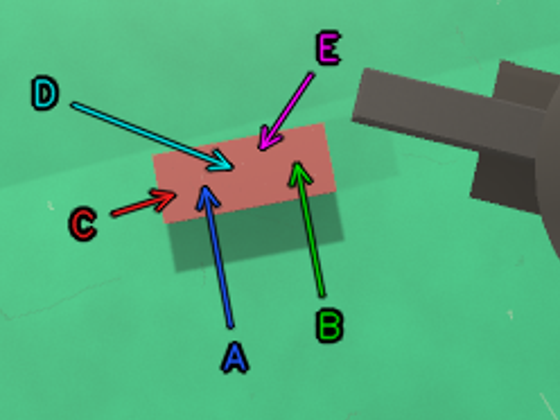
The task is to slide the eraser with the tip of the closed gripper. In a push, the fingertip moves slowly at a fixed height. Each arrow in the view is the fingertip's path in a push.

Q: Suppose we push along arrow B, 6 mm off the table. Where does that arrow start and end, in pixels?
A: From (322, 295) to (297, 165)

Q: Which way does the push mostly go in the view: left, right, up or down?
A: up

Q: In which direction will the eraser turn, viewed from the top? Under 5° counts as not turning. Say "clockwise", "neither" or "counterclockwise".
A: counterclockwise
